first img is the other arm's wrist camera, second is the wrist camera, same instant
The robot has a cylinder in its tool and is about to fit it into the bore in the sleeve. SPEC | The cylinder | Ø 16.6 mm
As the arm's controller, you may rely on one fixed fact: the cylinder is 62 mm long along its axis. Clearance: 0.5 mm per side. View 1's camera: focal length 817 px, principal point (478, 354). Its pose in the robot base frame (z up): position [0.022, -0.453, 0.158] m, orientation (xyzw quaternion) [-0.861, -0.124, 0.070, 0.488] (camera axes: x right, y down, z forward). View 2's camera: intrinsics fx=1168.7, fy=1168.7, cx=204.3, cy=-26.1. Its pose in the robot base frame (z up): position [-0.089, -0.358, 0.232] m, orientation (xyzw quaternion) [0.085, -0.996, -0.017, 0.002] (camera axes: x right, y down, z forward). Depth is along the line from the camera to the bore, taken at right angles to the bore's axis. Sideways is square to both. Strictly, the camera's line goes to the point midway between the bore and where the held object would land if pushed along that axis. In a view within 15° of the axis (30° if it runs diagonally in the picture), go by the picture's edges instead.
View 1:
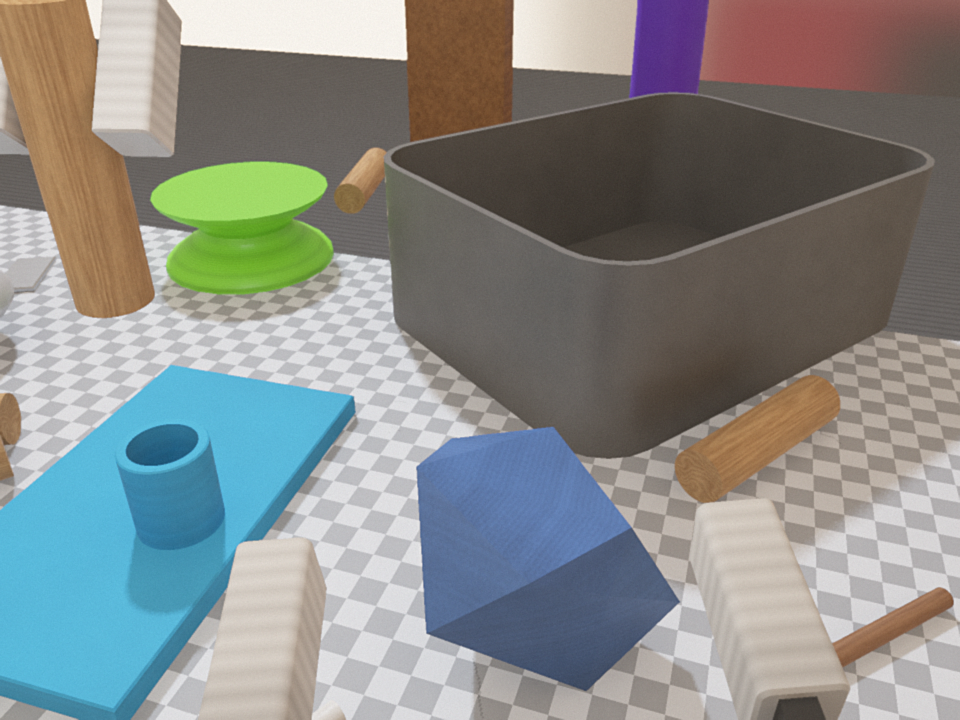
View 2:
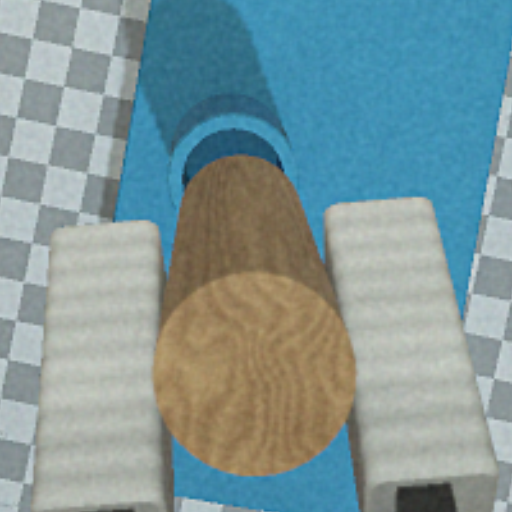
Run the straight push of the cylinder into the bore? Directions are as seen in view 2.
No. Tilt the cylinder's rear end 2 degrees toward the bottom of the picture, pivoting on its tip. Shift the cylinder 4.1 mm toward the bottom of the picture. Then slide it straight in.

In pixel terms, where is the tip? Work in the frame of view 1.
(115, 299)

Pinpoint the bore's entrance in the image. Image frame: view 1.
(162, 444)

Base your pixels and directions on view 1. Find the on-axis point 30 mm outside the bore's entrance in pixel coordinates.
(136, 341)

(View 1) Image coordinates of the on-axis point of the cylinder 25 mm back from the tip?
(87, 192)

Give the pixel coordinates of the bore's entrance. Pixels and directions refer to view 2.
(233, 179)

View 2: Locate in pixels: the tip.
(240, 216)

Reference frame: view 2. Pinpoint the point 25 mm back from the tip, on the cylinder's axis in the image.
(244, 262)

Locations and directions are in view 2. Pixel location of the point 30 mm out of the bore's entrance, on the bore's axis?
(238, 222)

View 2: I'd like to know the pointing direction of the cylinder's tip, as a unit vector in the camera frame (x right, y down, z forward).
[0.01, 0.00, 1.00]

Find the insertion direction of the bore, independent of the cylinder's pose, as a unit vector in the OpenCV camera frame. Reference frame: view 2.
[0.00, -0.03, 1.00]

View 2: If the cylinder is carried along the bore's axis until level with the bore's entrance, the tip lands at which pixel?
(232, 155)

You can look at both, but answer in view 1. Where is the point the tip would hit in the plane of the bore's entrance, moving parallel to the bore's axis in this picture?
(155, 454)

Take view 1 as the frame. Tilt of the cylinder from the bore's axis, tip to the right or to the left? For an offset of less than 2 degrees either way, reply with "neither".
neither
